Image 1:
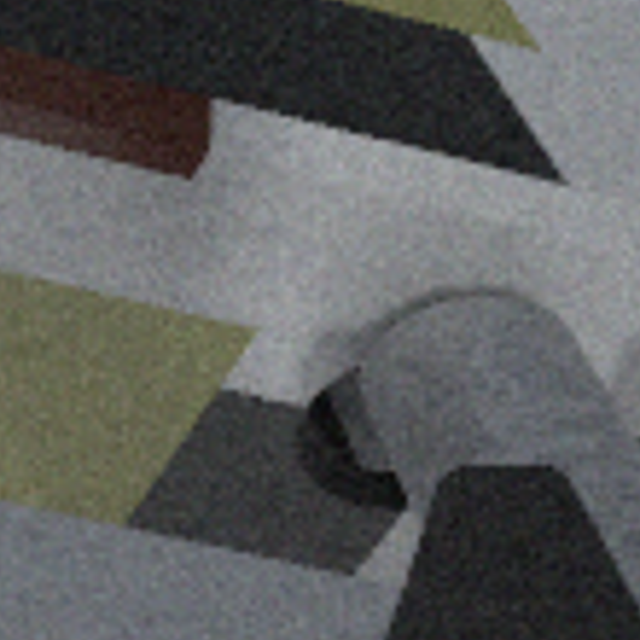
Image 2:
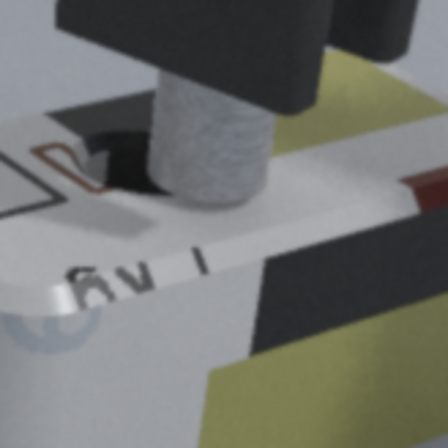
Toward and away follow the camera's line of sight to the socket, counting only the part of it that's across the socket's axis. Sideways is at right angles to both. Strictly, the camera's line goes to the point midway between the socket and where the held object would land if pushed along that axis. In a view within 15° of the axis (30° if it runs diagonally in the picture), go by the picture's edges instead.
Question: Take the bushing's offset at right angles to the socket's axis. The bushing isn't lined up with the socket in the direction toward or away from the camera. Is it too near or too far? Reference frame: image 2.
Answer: Too near
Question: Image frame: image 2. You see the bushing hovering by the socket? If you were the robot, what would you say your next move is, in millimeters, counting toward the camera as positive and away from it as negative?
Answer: -3.4 mm
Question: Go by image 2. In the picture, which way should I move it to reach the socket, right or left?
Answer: left
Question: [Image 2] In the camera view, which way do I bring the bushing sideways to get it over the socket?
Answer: To the left
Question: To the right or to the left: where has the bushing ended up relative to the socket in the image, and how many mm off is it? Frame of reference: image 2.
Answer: To the right, 5.7 mm
